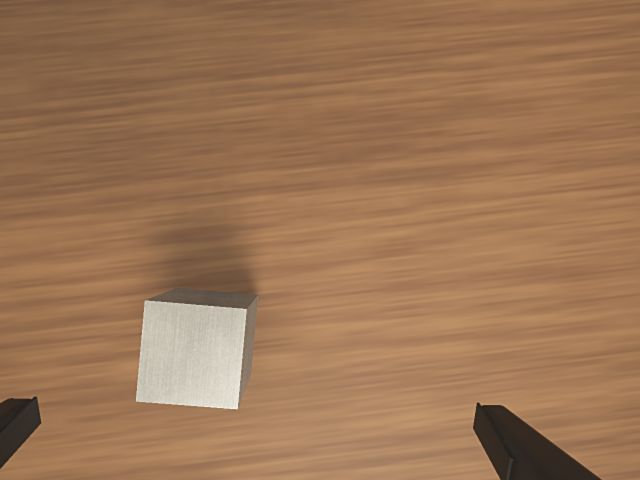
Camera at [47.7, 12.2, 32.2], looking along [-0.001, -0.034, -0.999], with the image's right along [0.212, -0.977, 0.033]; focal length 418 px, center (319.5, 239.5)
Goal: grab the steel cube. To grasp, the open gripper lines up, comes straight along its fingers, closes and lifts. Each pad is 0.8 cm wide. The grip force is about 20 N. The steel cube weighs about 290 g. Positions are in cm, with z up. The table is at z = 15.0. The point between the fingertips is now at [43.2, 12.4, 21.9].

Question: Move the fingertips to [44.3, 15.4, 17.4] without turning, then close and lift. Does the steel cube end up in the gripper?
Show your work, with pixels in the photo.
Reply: Open fingertips: [39, 309] and [347, 316]
Their height above the table: 2.4 cm
Way in: clear.
The fingers overlap it by 1.0 cm from their tips.
Width at the pads: 3.3 cm
Once gripped, the pads press on it head-on.
Weight: about 290 g
Center of mass: [203, 342]
The pads can hold that.
Answer: Yes.
